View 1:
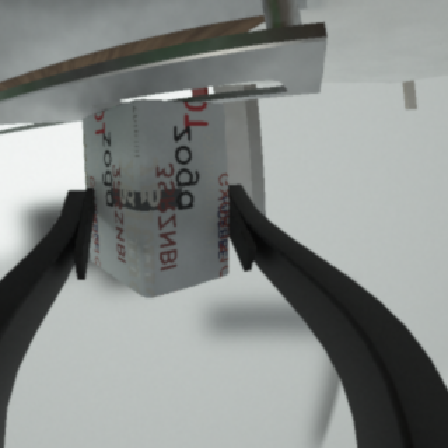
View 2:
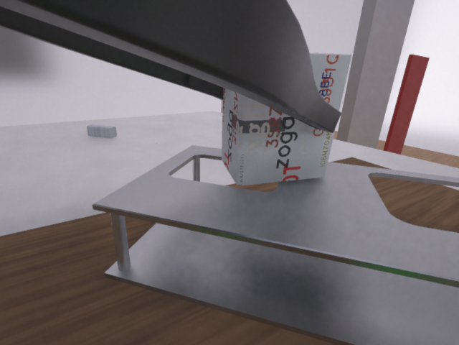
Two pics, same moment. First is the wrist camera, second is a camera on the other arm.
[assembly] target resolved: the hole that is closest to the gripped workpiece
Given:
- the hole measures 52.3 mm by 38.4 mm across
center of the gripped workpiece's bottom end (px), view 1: (146,111)
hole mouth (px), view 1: (195,97)
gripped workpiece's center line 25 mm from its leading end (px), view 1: (150,185)
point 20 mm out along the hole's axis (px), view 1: (201,165)
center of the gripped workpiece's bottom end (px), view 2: (270,167)
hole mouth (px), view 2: (228,169)
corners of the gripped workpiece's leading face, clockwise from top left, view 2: (220,158), (295,153), (327,177), (237,186)
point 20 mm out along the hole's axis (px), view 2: (230,131)
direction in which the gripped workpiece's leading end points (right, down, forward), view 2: [-0.04, 0.90, 0.44]
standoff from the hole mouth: 2 mm
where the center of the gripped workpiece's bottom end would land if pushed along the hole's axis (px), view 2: (270,170)
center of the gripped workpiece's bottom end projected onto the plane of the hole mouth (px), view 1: (145,106)
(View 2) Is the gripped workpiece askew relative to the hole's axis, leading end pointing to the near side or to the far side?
far side
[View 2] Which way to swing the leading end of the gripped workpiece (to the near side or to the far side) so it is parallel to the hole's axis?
near side
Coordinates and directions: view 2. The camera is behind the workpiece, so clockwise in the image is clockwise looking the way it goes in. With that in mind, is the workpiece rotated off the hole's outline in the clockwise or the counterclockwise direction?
It's rotated off in the counterclockwise direction.
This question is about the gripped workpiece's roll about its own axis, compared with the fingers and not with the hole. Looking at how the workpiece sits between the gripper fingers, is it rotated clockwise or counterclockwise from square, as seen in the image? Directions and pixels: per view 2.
Clockwise
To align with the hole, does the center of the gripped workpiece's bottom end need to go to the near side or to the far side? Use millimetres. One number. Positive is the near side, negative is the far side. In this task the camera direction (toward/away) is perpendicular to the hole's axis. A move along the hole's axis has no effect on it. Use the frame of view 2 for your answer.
3
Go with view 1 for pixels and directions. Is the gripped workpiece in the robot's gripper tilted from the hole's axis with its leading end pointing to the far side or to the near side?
far side
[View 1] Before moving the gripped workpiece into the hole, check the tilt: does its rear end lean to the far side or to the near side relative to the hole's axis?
near side
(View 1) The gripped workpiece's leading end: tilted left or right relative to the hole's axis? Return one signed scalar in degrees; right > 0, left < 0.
3
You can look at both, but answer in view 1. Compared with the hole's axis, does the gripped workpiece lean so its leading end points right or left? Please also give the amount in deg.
3° right
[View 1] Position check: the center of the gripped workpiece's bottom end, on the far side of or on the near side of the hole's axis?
far side
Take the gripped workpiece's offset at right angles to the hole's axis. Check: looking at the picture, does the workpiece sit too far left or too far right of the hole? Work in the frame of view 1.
Too far left
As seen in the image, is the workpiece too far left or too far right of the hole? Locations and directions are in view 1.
Too far left
